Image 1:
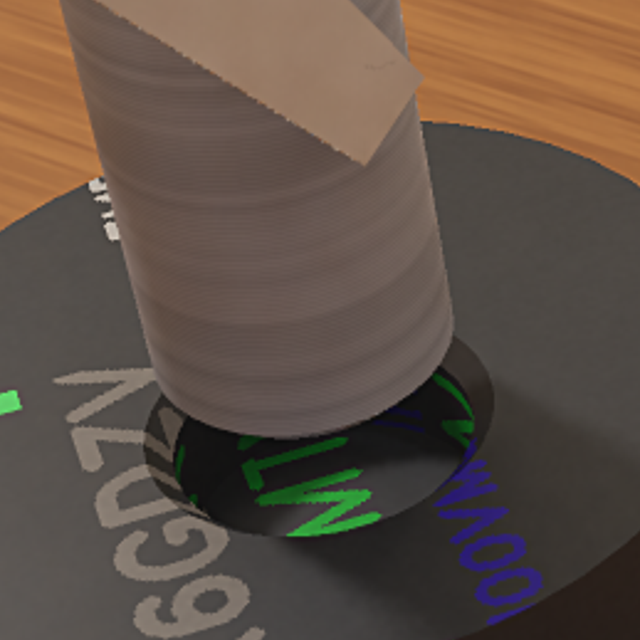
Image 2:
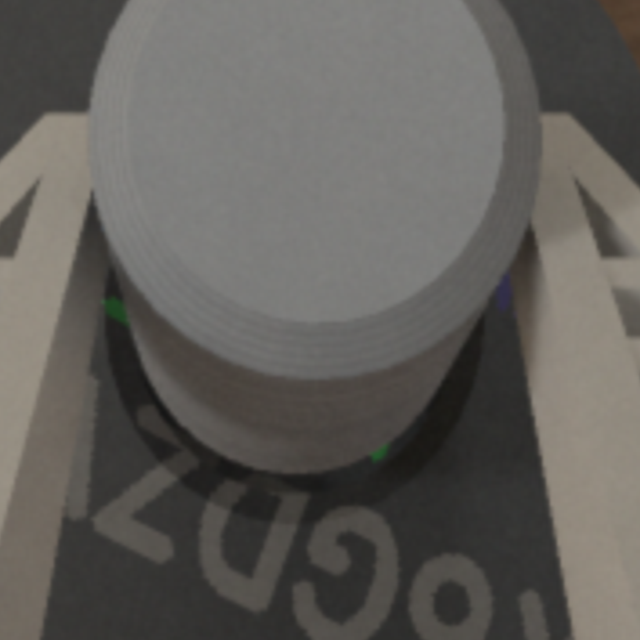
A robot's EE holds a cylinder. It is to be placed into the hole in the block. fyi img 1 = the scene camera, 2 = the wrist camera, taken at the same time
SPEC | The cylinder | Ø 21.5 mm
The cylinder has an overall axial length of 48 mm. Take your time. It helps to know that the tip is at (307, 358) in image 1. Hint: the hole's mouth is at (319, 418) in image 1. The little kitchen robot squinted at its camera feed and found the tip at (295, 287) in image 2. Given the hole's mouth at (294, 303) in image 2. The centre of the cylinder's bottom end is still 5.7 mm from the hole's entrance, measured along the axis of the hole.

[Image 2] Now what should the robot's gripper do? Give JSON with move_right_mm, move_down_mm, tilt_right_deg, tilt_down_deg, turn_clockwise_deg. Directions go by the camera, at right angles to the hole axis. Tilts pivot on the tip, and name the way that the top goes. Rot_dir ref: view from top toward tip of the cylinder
{"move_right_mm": 0.0, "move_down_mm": 0.1, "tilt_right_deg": -1, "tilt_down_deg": 0, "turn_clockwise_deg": 0}
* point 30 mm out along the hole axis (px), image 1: (243, 79)
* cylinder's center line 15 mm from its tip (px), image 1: (272, 191)
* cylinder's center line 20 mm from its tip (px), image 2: (302, 228)
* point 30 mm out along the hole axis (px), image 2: (297, 216)
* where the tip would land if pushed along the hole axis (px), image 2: (295, 301)
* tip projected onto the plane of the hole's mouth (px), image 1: (321, 417)
